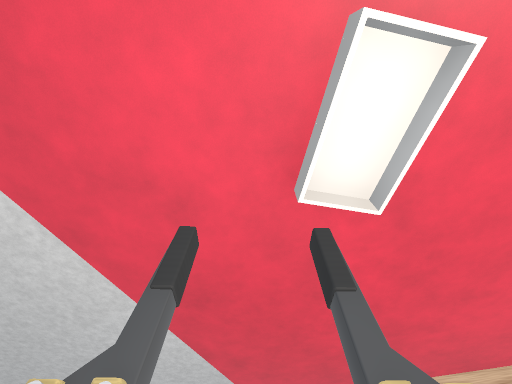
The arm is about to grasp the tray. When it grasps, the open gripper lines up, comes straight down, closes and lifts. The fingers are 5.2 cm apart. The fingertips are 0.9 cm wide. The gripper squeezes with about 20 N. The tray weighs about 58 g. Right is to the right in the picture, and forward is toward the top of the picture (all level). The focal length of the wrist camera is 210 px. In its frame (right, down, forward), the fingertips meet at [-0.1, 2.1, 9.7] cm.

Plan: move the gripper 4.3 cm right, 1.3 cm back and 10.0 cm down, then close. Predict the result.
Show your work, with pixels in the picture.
Open fingertips: [274, 171] and [332, 171]
Their height above the table: 0.6 cm
Way in: clear.
The fingers overlap it by 1.6 cm from their tips.
Width at the pads: 0.5 cm
Once gripped, the pads press on it head-on.
Weight: about 58 g
Center of mass: [365, 130], 5.8 cm horizontally from the middle of where it's gripped
The pads can hold that.
Answer: It's held firmly, and lifts cleanly.

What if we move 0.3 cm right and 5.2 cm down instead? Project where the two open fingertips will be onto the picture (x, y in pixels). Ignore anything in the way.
[221, 183] and [298, 184]

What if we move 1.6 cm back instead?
[202, 260] and [306, 262]

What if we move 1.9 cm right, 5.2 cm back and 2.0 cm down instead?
[244, 274] and [322, 275]

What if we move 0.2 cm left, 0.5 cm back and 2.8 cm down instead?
[207, 209] and [295, 210]
